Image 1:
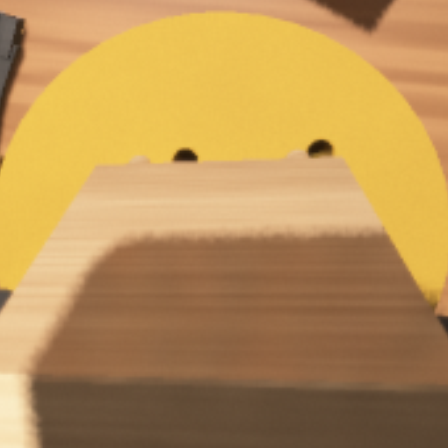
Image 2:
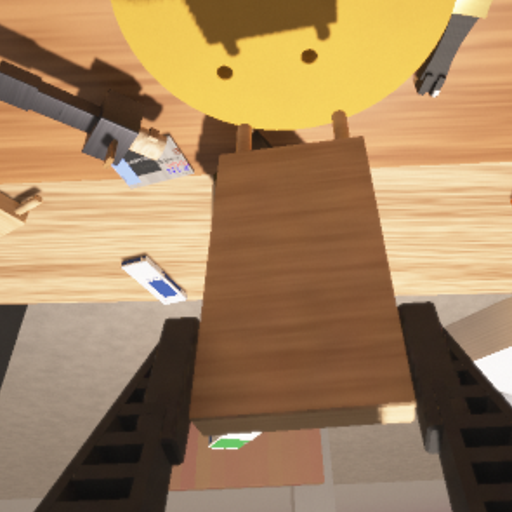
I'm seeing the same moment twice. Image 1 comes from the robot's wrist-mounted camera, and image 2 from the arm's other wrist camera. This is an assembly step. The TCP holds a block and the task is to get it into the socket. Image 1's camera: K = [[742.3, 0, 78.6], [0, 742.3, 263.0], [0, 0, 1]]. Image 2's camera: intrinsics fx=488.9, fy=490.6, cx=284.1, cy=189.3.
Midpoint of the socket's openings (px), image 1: (251, 157)
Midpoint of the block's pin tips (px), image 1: (217, 163)
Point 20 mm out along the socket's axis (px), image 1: (252, 175)
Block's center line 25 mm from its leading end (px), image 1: (214, 203)
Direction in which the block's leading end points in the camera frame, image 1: [0.18, -0.37, 0.91]
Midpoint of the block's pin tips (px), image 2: (291, 121)
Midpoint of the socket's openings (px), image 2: (266, 65)
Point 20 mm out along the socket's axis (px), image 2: (268, 104)
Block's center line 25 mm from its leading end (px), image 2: (293, 181)
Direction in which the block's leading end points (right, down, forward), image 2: [-0.01, -0.72, 0.70]
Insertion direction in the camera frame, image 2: [-0.05, -0.76, 0.65]
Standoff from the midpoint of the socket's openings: 24.9 mm
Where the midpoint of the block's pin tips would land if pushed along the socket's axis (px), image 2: (287, 70)
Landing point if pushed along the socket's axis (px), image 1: (221, 141)
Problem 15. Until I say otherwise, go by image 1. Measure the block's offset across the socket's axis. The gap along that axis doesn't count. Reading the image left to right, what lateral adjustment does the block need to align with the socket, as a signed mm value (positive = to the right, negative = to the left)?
+6.5 mm
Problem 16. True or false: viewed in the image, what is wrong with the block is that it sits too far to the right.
False
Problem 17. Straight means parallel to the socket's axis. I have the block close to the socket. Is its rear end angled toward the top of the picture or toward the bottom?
Bottom
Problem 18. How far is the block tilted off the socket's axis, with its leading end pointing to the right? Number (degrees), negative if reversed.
-1
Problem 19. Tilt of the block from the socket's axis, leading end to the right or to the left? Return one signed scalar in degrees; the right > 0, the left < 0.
-1
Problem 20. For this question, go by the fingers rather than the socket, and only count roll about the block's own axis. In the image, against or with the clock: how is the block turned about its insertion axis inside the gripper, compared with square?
against the clock
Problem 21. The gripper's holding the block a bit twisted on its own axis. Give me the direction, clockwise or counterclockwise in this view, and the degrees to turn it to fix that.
Clockwise, 4°
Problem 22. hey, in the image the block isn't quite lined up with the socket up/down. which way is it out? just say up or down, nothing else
up
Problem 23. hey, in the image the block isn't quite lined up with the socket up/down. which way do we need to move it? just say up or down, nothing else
down
